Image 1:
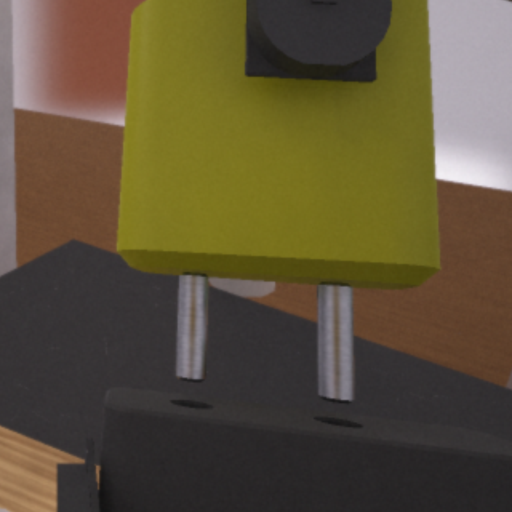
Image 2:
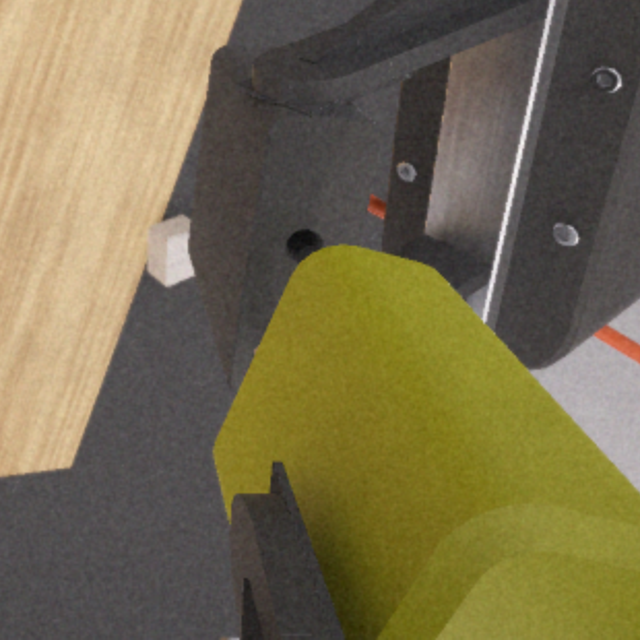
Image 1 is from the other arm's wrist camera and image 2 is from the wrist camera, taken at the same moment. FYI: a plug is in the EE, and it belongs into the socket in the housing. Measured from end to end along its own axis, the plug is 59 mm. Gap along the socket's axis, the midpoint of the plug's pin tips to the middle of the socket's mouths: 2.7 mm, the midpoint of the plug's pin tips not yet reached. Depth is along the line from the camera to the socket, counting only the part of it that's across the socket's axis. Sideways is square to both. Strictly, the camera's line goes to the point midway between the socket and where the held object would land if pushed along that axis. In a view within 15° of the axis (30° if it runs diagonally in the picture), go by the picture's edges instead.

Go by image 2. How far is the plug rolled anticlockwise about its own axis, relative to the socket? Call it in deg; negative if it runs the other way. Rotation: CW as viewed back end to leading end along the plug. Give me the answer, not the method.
-13

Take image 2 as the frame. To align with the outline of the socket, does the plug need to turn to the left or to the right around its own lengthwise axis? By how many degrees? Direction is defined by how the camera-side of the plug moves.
Left, 13 deg

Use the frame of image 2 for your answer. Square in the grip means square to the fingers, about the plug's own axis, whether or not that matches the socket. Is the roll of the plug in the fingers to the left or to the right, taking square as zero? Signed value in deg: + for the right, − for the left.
+17

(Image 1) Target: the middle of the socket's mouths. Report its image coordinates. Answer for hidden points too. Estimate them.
(263, 412)

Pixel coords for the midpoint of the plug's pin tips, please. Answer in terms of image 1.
(259, 390)

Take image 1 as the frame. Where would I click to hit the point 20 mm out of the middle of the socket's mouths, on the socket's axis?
(265, 266)

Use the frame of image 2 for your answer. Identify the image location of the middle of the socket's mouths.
(293, 296)

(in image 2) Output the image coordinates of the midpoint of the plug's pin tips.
(287, 305)

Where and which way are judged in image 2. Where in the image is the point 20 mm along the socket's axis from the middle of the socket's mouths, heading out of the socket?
(336, 377)

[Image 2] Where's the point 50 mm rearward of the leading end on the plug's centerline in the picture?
(438, 611)

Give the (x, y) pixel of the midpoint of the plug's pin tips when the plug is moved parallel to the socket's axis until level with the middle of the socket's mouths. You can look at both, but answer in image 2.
(282, 296)

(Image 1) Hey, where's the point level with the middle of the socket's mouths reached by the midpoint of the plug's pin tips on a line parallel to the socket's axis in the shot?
(259, 410)
